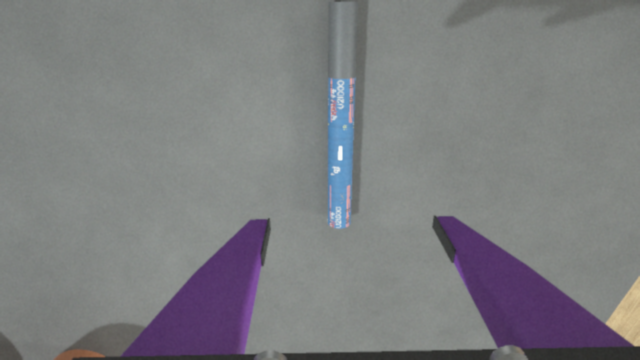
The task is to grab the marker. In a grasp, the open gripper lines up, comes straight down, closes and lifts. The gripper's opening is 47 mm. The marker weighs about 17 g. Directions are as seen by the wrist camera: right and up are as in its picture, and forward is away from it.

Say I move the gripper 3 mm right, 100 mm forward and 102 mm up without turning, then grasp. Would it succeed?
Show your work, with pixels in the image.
Open fingertips: (300, 18) and (384, 17)
Their height above the table: 8 mm
Way in: clear.
The fingers overlap it by 9 mm from their tips.
Width at the pads: 15 mm
Once gripped, the pads press on it head-on.
Weight: about 17 g
Center of mass: (340, 125), 61 mm horizontally from the middle of where it's gripped
The pads can hold that.
Answer: Yes
